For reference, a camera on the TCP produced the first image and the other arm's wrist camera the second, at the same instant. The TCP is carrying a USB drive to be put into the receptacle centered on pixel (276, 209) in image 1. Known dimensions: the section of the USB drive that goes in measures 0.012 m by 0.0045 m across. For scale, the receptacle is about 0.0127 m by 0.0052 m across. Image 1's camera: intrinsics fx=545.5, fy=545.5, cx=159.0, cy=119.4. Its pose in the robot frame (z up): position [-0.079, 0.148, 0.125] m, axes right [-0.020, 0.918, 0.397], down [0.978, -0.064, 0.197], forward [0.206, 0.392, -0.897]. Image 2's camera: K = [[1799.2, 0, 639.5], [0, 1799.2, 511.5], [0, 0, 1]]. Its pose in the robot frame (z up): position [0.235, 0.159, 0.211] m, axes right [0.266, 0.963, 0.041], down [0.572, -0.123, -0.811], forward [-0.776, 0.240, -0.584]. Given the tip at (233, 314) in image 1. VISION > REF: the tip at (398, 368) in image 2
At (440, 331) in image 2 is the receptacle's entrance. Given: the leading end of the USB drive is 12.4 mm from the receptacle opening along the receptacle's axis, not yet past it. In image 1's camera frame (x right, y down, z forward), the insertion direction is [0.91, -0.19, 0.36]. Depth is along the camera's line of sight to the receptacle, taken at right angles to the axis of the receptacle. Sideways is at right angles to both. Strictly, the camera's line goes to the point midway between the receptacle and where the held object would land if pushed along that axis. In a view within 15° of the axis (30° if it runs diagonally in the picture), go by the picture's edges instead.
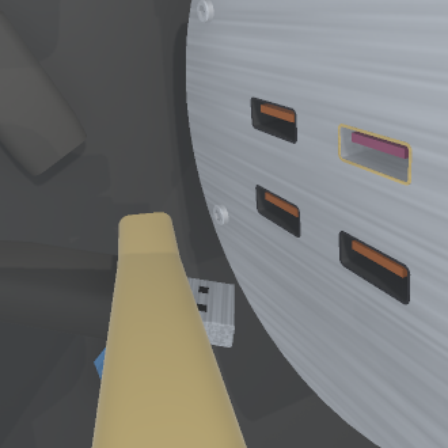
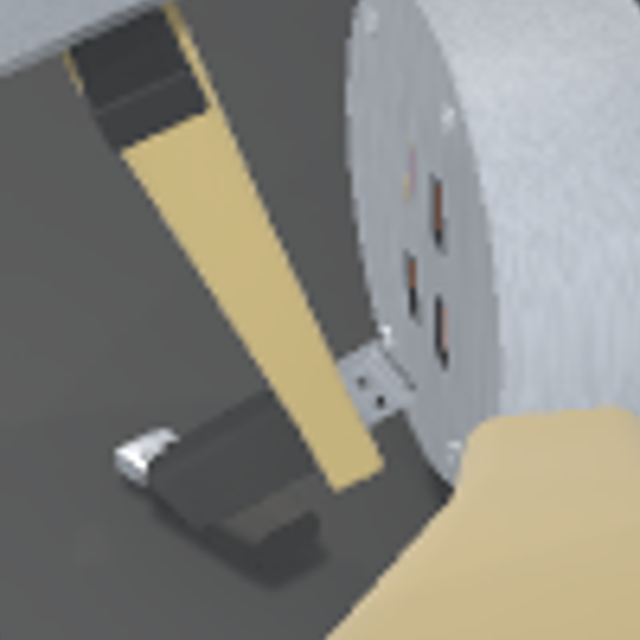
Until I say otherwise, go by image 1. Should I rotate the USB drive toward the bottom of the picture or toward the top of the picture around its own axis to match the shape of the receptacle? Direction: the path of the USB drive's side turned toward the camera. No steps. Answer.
up
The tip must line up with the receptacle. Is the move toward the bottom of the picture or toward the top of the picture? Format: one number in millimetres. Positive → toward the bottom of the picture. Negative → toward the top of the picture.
-14.6
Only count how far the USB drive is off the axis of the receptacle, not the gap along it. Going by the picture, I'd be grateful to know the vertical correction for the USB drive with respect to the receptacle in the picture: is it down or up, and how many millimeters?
Up, 14.6 mm
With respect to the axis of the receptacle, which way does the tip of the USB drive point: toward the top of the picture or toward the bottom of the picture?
down
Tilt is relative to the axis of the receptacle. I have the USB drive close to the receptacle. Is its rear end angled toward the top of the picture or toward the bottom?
Top
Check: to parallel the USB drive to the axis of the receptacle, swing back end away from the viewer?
no
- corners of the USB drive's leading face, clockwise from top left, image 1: (235, 284), (235, 326), (231, 348), (232, 304)
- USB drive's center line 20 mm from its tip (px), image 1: (121, 296)
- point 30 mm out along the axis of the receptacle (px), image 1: (122, 256)
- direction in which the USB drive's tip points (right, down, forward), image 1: [0.99, 0.13, -0.10]
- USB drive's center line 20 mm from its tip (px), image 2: (298, 425)
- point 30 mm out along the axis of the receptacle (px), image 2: (275, 359)
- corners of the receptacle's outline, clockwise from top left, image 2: (435, 293), (444, 307), (446, 369), (437, 355)
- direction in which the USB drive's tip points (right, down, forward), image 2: [0.87, -0.47, -0.15]
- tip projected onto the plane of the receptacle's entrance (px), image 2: (467, 356)
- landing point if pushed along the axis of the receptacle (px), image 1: (291, 293)
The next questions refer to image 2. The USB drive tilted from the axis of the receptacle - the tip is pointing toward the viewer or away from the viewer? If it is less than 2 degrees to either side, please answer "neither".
toward
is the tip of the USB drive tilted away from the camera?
no
